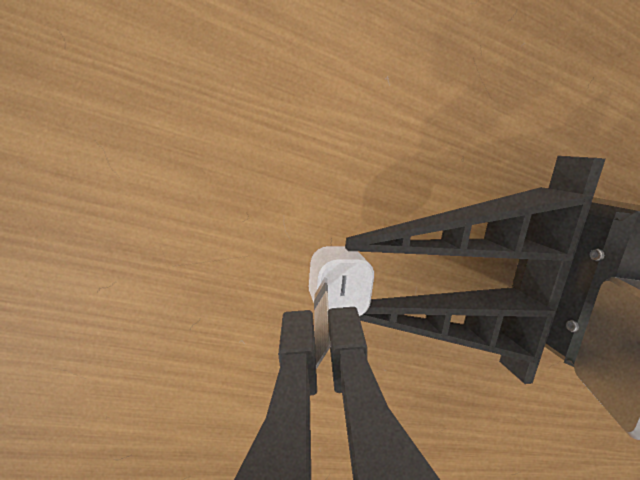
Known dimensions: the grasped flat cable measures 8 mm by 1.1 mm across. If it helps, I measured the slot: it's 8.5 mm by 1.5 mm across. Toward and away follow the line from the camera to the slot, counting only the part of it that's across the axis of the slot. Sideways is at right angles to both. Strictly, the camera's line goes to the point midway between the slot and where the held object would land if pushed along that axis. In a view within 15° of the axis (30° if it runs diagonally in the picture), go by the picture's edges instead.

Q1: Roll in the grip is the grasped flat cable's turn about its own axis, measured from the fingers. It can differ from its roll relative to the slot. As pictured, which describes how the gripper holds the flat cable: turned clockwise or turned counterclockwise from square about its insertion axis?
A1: It's held turned clockwise from square.

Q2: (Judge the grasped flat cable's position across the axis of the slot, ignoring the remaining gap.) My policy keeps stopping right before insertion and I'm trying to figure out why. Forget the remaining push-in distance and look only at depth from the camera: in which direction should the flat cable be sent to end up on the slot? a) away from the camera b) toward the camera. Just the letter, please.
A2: a

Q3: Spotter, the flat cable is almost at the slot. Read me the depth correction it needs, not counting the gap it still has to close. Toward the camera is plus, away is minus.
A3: -4.9 mm

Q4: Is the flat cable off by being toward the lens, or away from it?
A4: Toward the lens, 4.9 mm.

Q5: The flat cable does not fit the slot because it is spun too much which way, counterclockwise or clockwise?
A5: clockwise

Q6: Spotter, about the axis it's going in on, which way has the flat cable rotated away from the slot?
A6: Clockwise

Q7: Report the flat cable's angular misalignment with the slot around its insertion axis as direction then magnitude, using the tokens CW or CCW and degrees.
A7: CW 22

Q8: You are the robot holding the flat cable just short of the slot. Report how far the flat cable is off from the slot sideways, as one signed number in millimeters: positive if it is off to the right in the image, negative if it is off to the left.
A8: -7.4 mm

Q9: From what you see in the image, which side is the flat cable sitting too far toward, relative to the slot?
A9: The left

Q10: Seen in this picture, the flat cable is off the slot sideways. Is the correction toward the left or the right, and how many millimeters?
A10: Toward the right, 7.4 mm

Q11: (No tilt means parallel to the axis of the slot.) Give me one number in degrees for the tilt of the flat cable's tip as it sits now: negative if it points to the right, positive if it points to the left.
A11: -11°
